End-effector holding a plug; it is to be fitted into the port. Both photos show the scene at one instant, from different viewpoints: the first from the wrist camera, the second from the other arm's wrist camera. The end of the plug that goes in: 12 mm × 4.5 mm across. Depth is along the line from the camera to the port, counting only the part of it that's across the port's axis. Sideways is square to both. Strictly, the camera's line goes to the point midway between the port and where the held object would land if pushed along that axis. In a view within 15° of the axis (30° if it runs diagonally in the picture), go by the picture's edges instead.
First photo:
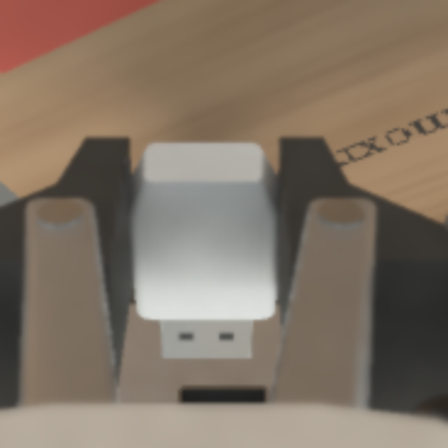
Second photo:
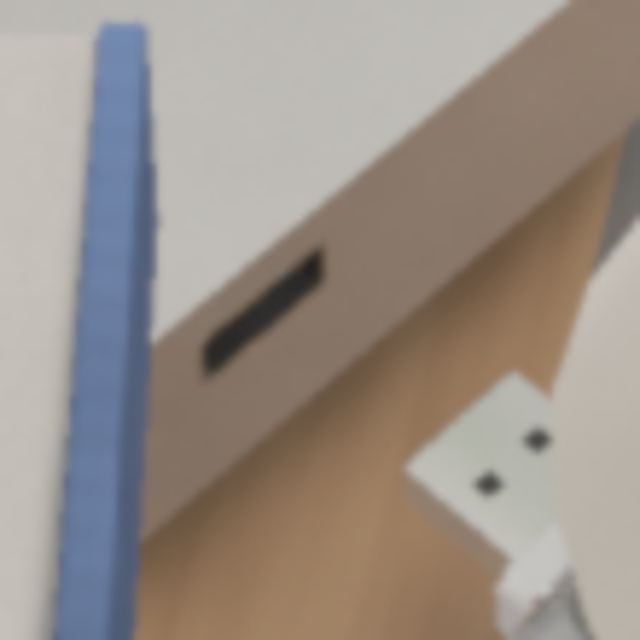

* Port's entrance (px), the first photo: (223, 405)
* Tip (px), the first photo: (207, 344)
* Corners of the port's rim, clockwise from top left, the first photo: (181, 388), (265, 388), (266, 421), (180, 421)
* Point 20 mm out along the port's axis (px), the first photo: (223, 332)
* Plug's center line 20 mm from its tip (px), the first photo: (205, 258)
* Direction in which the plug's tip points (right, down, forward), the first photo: [0.00, 0.77, 0.64]
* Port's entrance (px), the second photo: (263, 312)
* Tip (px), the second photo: (458, 432)
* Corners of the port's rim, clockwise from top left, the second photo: (202, 343), (321, 244), (322, 282), (205, 380)
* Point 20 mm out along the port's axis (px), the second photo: (449, 468)
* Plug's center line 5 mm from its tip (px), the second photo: (506, 472)
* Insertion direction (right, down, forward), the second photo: [-0.72, -0.52, 0.46]
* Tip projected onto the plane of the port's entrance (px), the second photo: (283, 287)
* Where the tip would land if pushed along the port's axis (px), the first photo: (208, 411)
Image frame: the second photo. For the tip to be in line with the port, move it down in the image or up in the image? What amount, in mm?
2 mm down
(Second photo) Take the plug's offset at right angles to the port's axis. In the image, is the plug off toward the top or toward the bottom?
Top
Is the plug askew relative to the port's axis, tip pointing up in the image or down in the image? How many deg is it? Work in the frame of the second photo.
0 deg
